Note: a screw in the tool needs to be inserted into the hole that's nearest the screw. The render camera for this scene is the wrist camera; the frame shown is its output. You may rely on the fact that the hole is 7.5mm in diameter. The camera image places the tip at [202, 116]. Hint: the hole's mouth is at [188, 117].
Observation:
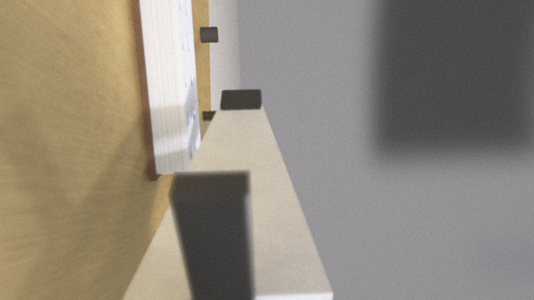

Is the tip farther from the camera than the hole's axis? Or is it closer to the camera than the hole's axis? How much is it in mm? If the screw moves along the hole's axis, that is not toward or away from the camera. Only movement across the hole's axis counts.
Hard to tell from this view: somewhere between 6 mm closer and 6 mm farther. A closer look or another angle would help.

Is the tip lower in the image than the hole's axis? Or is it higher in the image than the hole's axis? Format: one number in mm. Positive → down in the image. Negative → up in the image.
0

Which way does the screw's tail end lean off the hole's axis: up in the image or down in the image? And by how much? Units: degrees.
0°

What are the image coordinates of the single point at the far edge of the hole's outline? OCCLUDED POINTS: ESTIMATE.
[190, 116]

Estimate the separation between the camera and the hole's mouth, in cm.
18.8 cm

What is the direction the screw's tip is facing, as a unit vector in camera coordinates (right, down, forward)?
[-1.00, 0.03, -0.03]

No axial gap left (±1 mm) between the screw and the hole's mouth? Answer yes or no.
No

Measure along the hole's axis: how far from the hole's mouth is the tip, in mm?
7 mm

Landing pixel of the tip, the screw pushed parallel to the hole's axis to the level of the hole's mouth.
[189, 116]

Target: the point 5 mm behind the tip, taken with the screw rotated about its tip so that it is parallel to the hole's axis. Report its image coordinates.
[212, 115]

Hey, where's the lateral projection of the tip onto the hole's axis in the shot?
[202, 116]
